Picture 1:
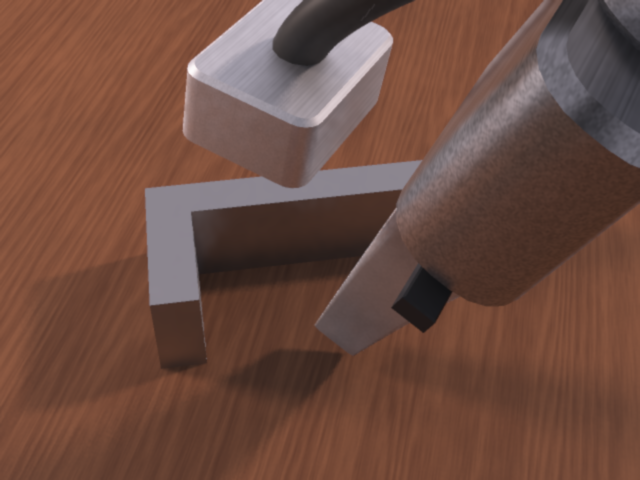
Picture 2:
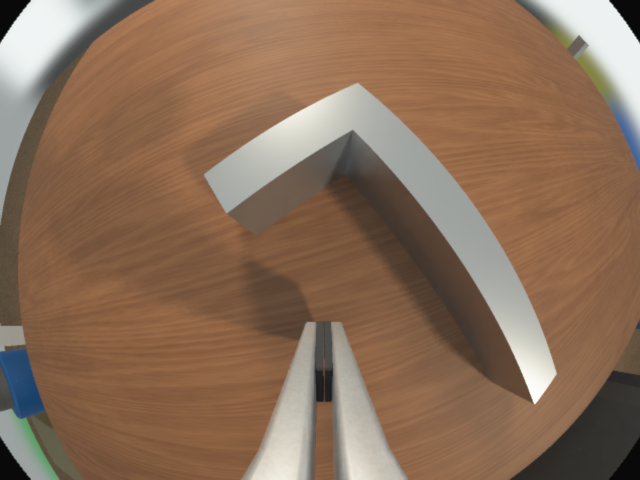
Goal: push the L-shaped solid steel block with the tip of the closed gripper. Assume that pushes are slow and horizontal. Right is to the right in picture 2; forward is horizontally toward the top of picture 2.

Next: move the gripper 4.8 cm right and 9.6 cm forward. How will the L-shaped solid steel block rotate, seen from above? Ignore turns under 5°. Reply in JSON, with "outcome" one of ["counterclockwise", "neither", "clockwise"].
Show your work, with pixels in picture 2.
The push goes from (323, 338) to (426, 103).
In picture 2, it goes mostly up.
The center of mass is at (419, 238). Projected to the push's height, it's at (412, 242).
The push's line passes left of the center of mass.
Pushing up, left of the center of mass, turns it clockwise.
Answer: {"outcome": "clockwise"}
